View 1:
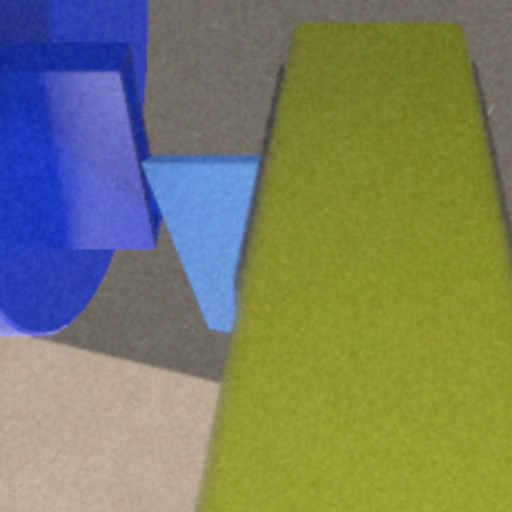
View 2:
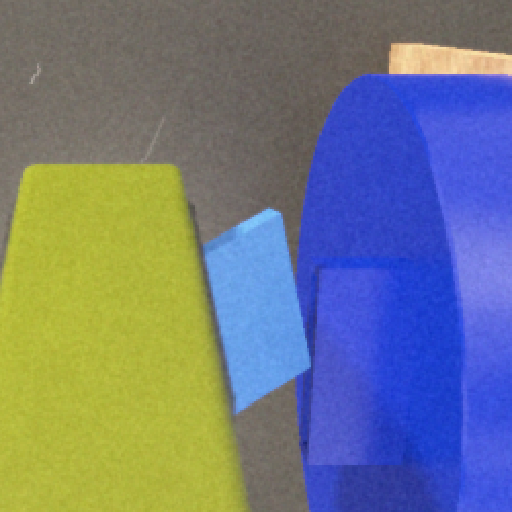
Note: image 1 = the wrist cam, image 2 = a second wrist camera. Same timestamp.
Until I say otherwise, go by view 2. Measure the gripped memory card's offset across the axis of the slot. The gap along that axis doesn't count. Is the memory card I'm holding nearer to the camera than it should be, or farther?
It's nearer than it should be.

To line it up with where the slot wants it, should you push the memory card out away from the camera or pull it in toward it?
Push out

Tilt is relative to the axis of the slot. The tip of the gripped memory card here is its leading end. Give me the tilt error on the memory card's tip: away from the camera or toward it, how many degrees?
Away from the camera, 17°

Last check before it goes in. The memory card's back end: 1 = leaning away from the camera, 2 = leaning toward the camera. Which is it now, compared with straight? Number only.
2

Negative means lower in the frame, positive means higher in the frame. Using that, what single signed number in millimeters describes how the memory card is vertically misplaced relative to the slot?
+9 mm

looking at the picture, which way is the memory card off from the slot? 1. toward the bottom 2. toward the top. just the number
2

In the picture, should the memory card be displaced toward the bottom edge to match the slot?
Yes

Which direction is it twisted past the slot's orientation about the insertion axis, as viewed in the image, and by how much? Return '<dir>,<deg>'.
clockwise,12

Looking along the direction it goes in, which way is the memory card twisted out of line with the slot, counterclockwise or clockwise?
It's twisted 12° clockwise out of line.

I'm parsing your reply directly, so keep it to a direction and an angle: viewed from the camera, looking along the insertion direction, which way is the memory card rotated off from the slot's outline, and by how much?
clockwise 12°

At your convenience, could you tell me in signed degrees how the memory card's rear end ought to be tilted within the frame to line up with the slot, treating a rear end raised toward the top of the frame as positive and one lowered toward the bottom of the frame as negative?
+28°
